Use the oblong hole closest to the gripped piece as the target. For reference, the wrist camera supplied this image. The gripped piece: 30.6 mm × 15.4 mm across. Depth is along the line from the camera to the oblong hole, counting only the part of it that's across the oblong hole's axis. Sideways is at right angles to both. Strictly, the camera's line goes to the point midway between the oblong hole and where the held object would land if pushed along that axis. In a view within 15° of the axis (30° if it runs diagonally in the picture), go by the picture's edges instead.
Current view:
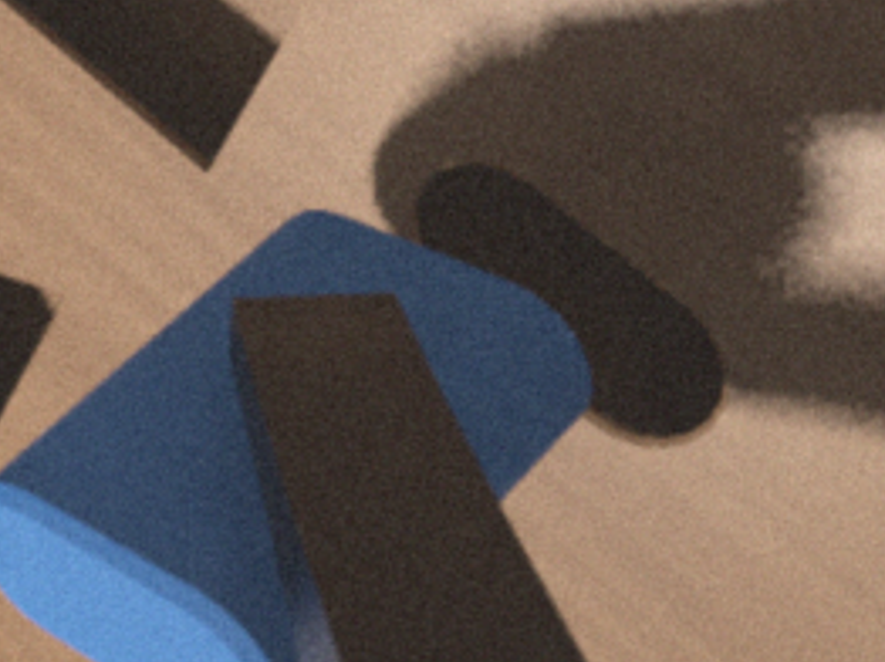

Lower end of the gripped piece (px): [434, 309]
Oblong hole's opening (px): [558, 303]
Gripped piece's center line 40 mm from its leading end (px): [131, 600]
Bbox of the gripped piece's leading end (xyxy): [297, 215, 584, 407]
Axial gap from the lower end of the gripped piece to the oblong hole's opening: 11.4 mm
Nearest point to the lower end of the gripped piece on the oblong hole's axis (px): [495, 364]
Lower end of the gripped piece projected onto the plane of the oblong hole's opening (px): [498, 251]

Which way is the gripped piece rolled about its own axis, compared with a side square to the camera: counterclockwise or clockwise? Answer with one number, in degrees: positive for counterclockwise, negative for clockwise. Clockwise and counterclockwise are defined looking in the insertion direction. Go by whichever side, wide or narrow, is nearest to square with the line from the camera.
33

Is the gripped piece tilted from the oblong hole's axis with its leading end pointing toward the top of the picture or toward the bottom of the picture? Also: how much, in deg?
Up, 1 degree

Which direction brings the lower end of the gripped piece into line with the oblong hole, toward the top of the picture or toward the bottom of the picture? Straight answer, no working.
Down

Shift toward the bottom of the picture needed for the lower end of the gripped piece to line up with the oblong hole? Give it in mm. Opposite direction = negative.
6.6

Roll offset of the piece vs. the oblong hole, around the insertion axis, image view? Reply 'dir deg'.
ccw 25

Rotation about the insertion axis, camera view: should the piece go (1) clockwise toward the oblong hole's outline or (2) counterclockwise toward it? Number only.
1

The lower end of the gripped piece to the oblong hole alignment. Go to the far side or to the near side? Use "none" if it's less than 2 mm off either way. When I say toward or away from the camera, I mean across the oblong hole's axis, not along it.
none

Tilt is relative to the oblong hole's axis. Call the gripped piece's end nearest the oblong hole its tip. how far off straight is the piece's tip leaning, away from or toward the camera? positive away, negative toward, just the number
-10°

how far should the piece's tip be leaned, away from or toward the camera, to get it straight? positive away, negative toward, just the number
+10°
